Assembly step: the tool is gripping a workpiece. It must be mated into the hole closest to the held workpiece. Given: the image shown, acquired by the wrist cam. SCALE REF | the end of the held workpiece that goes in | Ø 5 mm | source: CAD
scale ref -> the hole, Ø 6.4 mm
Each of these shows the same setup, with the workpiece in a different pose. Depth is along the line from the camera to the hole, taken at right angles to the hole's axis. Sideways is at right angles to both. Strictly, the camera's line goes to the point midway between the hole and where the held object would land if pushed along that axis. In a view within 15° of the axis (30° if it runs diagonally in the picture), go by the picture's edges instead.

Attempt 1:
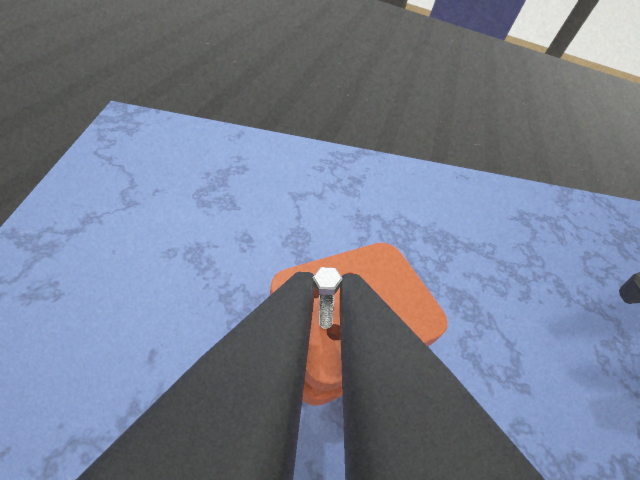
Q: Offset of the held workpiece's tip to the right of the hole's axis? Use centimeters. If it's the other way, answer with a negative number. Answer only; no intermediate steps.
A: -0.4
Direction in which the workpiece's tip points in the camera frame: [-0.01, 0.65, 0.76]

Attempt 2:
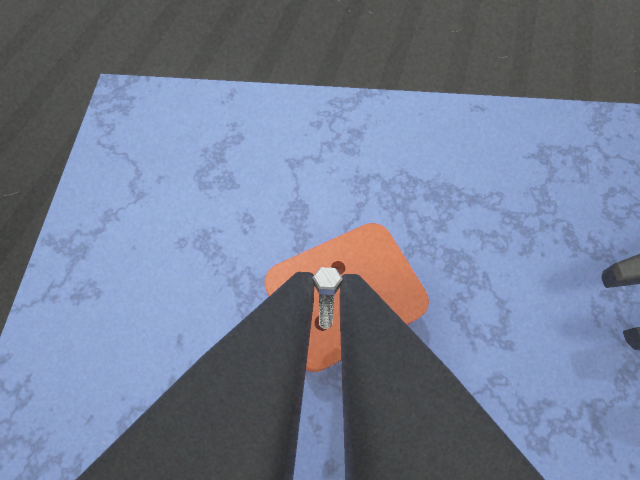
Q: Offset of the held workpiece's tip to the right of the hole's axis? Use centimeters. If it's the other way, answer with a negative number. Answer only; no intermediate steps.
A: 0.1
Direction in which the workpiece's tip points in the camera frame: [-0.01, 0.65, 0.76]

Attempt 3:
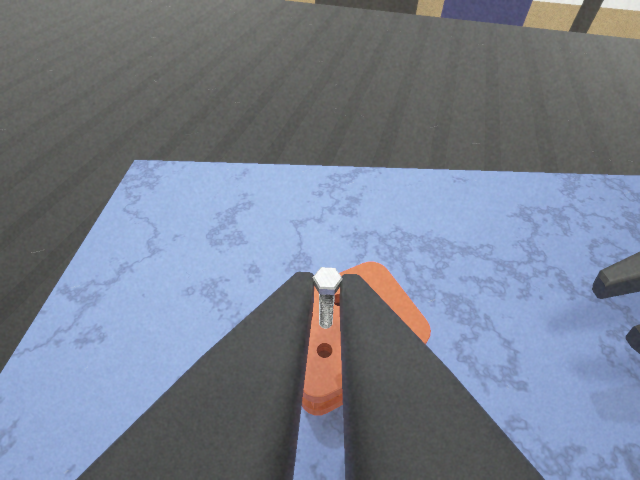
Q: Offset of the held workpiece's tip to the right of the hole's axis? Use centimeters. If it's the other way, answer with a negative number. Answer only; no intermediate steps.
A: 0.0
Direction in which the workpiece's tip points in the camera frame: [-0.01, 0.65, 0.76]

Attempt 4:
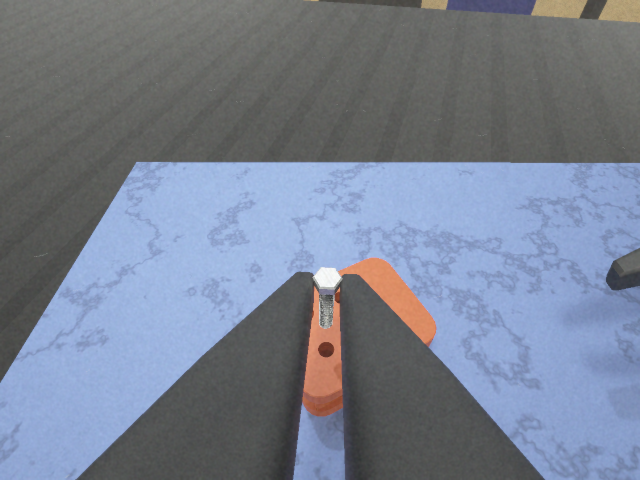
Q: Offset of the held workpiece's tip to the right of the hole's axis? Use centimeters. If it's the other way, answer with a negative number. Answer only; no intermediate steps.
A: 0.0
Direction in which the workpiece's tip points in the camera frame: [-0.01, 0.65, 0.76]

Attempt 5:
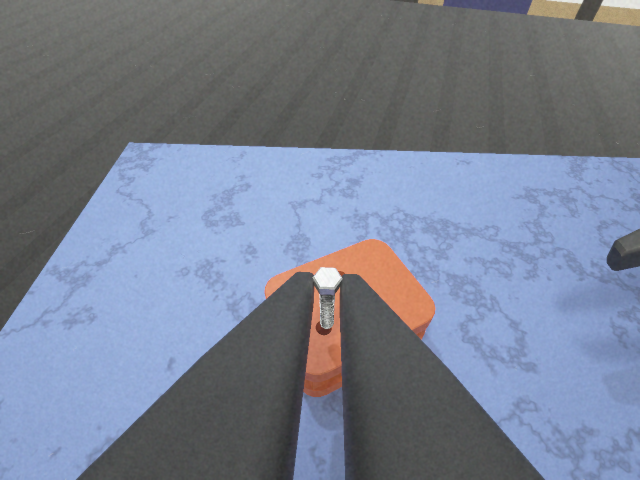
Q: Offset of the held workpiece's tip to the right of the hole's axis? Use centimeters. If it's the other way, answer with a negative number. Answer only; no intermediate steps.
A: 0.1
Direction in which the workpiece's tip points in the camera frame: [0.01, 0.66, 0.75]

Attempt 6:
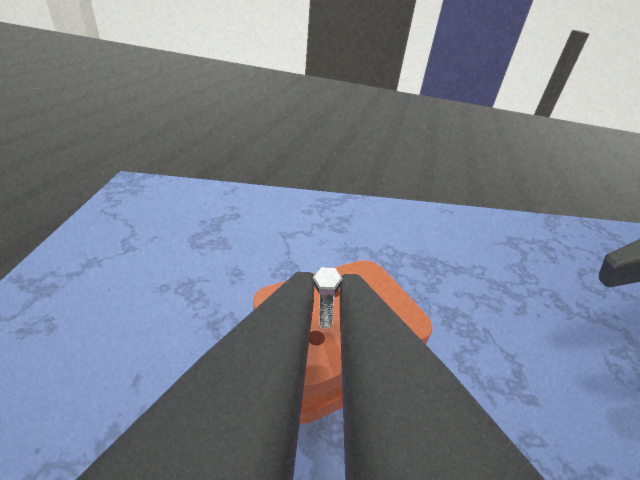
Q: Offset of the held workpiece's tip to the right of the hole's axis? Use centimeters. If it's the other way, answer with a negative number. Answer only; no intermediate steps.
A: 0.3
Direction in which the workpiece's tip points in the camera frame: [-0.01, 0.65, 0.76]
